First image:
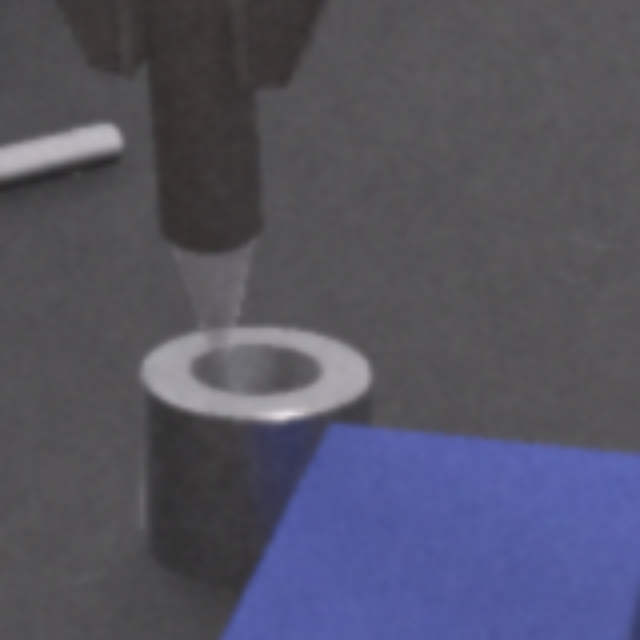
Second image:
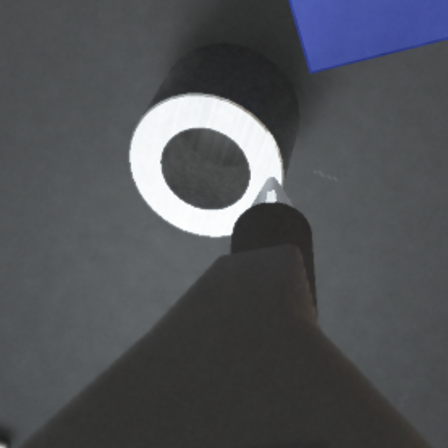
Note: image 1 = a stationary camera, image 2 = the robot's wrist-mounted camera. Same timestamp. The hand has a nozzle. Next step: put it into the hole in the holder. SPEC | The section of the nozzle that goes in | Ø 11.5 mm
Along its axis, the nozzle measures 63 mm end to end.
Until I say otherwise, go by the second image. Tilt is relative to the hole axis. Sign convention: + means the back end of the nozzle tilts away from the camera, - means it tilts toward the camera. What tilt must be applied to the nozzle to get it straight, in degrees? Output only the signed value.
+5
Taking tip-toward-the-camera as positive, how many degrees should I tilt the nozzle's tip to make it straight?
5 degrees
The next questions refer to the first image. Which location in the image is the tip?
(219, 356)
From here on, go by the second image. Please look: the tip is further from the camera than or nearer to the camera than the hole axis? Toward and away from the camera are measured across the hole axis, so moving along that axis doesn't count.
Nearer
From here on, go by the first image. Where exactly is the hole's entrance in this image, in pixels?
(255, 369)
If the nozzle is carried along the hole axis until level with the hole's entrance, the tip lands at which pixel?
(220, 410)
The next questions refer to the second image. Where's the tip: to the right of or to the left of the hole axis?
Right
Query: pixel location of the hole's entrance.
(205, 170)
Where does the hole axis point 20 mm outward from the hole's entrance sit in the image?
(182, 224)
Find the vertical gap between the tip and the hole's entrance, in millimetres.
8 mm
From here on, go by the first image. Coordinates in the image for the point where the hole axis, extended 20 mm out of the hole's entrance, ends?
(255, 232)
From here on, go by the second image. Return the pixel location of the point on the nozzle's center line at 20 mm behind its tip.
(271, 238)
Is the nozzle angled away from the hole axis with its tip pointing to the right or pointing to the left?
Left
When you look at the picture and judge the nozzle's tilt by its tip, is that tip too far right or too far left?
The tip is too far left.
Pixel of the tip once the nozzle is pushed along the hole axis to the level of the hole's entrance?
(277, 162)
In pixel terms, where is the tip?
(271, 182)
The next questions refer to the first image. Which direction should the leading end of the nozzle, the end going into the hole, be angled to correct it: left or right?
left
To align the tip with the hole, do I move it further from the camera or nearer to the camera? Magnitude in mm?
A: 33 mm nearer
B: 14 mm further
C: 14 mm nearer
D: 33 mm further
B
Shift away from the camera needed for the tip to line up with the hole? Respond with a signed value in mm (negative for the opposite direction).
14
